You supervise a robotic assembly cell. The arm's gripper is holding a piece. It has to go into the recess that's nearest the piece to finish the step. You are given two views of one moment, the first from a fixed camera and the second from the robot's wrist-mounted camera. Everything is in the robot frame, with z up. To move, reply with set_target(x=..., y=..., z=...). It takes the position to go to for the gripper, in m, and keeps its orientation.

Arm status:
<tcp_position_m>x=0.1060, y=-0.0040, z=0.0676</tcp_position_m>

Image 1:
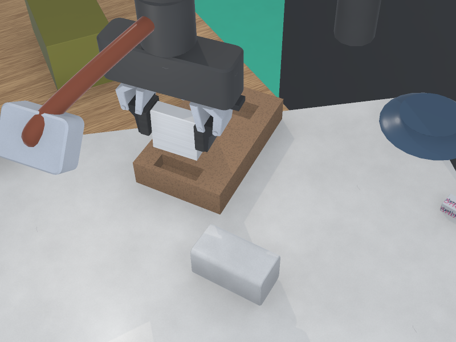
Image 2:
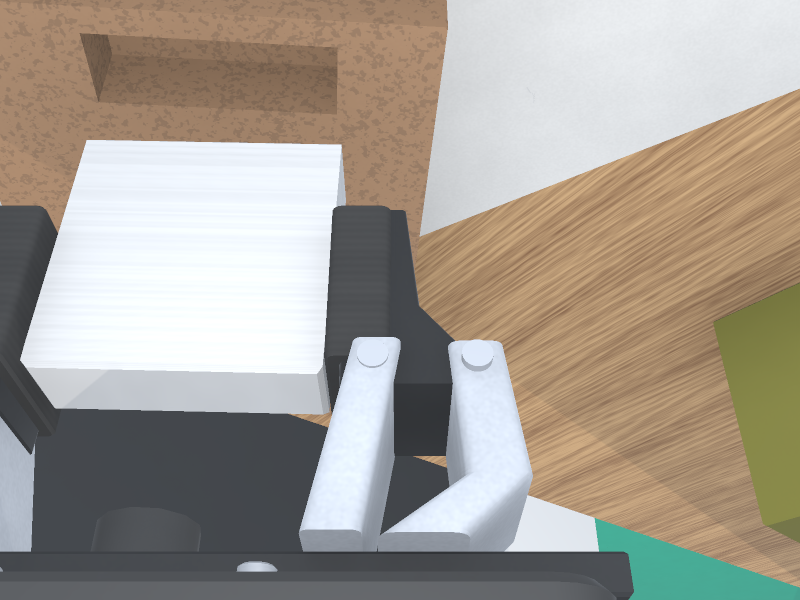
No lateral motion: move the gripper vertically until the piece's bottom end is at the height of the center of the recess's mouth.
set_target(x=0.1060, y=-0.0040, z=0.0500)
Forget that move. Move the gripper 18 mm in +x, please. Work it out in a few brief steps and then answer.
Now at x=0.1060, y=-0.0040, z=0.0676
Move by x=0.0180, y=0.0000, z=0.0000
x: 0.1060 + 0.0180 = 0.1240
y: -0.0040 + 0.0000 = -0.0040
z: 0.0676 + 0.0000 = 0.0676
Final answer: set_target(x=0.1240, y=-0.0040, z=0.0676)
